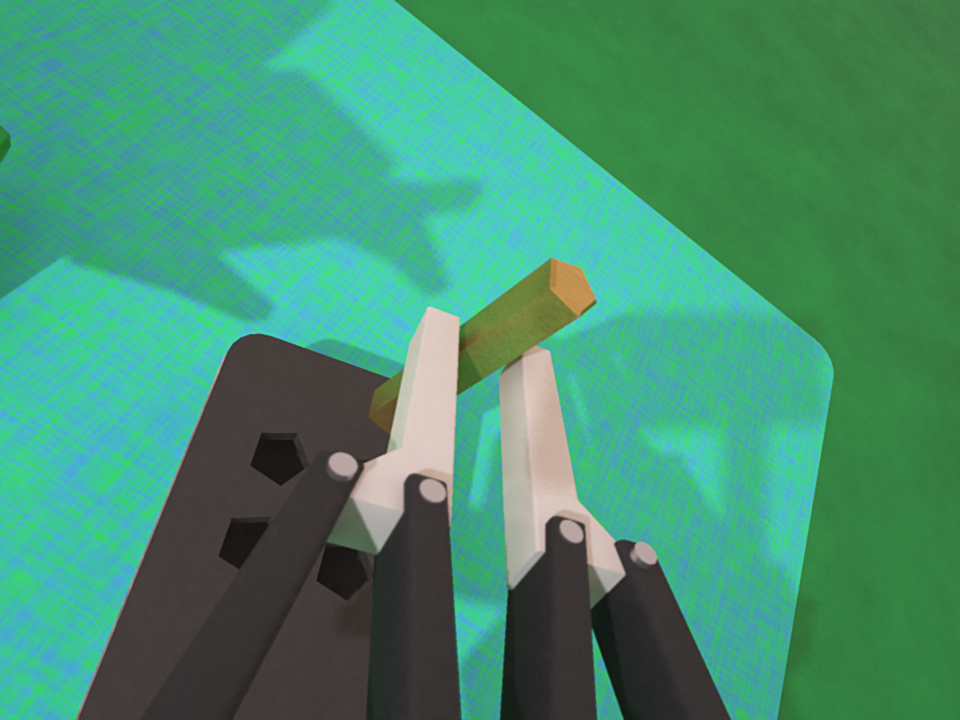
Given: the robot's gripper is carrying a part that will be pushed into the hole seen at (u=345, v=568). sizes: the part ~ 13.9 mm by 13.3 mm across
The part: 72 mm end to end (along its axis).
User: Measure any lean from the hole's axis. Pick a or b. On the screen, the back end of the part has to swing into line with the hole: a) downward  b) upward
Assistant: a

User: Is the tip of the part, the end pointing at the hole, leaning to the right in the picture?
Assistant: No

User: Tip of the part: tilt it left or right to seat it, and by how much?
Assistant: Right by 12.9°

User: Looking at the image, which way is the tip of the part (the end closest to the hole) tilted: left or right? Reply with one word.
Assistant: left

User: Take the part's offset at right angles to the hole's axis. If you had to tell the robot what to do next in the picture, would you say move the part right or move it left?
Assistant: I'd say move it left.

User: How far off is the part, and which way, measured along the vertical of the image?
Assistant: 39 mm toward the top
